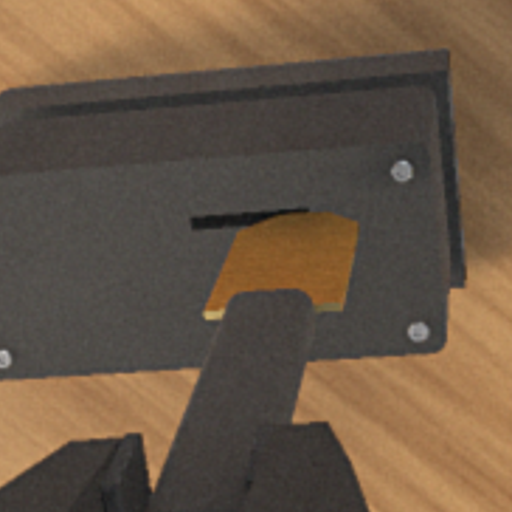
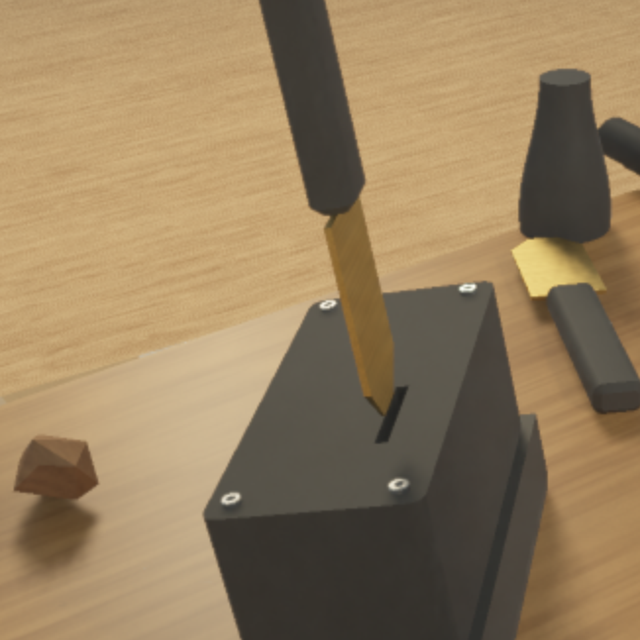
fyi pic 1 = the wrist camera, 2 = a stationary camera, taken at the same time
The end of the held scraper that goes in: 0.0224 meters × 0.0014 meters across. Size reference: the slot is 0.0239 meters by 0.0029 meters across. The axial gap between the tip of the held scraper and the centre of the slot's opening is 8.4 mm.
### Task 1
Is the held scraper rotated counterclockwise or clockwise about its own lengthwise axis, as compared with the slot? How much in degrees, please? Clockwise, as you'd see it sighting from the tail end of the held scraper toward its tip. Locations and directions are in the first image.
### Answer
0 degrees
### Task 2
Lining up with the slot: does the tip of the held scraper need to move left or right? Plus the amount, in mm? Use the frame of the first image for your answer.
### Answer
9.3 mm left
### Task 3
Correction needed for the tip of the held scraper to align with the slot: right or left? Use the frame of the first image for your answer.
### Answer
left
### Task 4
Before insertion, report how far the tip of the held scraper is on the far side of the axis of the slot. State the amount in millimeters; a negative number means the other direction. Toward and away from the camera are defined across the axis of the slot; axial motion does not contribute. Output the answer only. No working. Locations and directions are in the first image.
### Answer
-8.3
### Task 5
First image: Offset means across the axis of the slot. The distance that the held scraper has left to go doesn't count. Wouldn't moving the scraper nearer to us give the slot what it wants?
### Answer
No
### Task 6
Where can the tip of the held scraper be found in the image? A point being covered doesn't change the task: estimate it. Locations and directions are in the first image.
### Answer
(303, 214)
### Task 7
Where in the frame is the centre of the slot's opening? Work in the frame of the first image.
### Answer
(250, 219)
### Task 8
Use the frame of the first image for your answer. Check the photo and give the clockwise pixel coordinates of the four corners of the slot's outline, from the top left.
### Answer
(189, 216), (309, 207), (311, 221), (191, 230)
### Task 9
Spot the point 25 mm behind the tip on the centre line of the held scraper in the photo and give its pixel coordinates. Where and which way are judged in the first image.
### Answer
(286, 267)
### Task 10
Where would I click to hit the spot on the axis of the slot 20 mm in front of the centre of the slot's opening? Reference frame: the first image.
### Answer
(233, 259)
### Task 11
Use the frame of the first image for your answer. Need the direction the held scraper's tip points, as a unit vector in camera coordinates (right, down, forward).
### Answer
[0.09, -0.42, 0.91]
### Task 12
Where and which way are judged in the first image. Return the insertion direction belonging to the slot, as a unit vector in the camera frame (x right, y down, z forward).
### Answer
[0.09, -0.42, 0.90]
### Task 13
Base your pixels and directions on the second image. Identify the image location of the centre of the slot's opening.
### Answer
(392, 414)
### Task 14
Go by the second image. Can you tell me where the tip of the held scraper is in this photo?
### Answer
(387, 404)
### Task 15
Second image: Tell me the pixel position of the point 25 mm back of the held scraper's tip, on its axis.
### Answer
(360, 289)
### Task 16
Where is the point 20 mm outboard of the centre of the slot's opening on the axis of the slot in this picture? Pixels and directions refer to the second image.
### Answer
(371, 326)
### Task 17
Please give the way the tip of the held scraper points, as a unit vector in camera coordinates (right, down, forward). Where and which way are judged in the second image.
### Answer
[0.22, 0.86, 0.46]
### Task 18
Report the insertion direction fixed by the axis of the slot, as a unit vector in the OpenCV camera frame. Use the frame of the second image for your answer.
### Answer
[0.22, 0.86, 0.46]
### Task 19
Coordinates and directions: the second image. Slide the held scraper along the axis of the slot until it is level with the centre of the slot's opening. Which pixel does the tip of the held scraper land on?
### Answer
(396, 442)
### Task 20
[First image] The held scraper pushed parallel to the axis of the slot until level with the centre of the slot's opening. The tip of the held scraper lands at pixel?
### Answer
(308, 198)
